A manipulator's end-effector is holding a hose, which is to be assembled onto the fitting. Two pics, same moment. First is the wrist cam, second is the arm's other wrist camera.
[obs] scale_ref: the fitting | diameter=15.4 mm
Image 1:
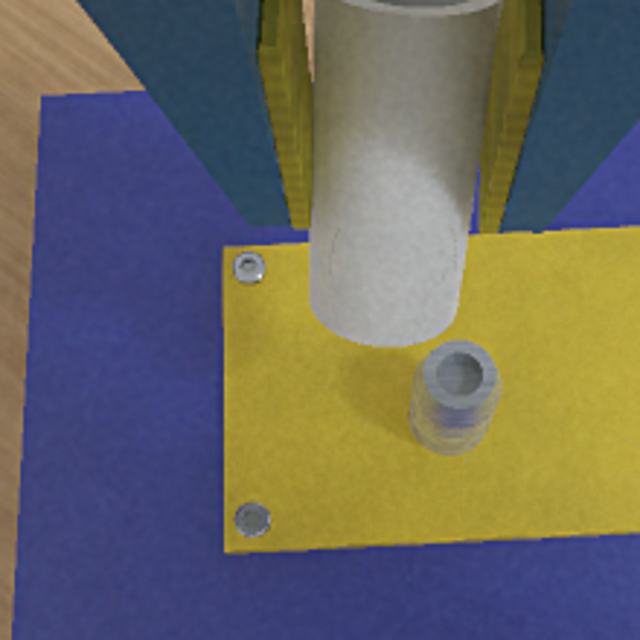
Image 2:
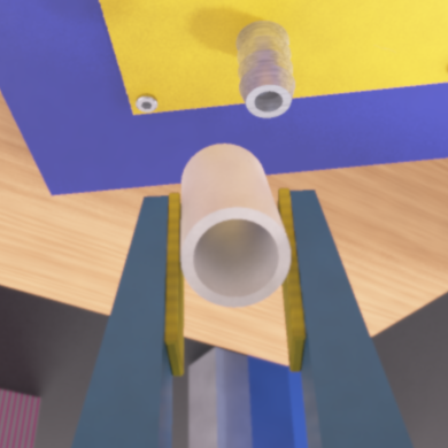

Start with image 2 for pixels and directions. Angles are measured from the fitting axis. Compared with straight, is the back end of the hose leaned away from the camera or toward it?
Toward the camera

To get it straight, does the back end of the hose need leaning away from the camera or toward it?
Away from the camera

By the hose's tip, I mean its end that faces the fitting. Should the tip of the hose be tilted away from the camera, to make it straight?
No

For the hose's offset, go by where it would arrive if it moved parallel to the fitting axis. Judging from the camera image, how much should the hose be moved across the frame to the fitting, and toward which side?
13 mm toward the right

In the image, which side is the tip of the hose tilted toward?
Left
